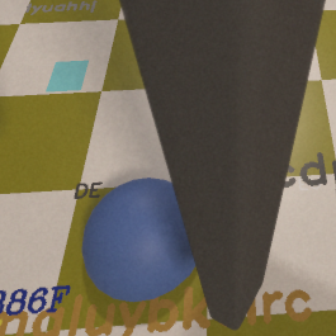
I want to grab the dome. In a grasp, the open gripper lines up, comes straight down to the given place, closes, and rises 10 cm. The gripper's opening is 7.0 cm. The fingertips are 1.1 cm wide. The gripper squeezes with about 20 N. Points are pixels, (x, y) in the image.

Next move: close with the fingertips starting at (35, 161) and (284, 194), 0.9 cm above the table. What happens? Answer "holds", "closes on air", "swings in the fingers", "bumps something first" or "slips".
slips
